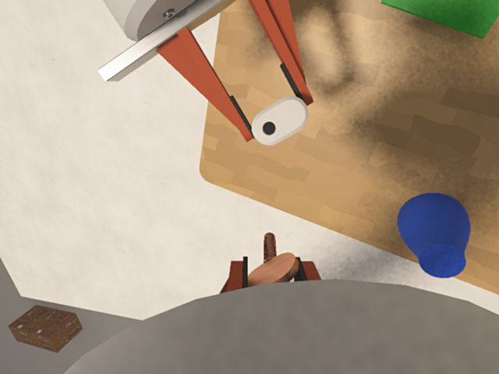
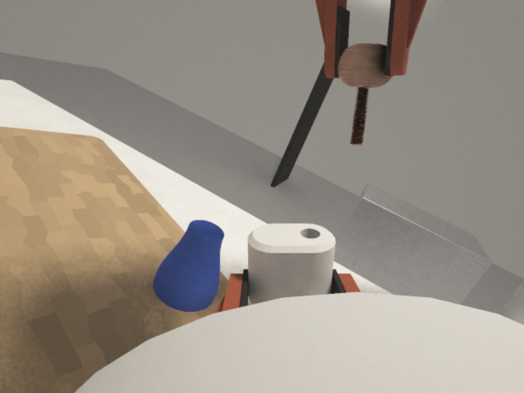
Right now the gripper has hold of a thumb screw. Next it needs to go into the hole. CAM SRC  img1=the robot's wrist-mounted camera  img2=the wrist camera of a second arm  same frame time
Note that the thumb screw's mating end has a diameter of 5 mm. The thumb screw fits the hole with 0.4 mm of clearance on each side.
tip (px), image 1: (269, 237)
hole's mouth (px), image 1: (269, 128)
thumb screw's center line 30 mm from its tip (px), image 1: (270, 279)
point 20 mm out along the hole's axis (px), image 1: (268, 129)
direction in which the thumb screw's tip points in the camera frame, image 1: [0.05, -0.29, 0.96]
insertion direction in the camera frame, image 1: [0.06, -0.21, 0.98]
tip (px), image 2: (356, 144)
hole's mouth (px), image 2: (310, 233)
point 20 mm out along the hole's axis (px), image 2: (314, 168)
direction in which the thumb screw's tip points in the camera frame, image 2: [-0.03, 0.94, 0.33]
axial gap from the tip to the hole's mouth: 0.0168 m
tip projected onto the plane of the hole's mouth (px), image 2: (351, 185)
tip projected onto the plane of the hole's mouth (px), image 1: (269, 224)

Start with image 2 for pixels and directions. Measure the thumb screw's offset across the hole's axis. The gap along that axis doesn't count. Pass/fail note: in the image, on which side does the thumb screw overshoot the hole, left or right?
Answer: Right

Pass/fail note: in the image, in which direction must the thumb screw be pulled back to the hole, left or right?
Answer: Left

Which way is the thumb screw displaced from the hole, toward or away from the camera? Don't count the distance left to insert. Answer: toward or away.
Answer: away

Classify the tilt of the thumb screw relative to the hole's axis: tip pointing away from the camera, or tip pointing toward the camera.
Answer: toward

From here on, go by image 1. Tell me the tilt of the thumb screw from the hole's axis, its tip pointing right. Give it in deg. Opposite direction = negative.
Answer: -1
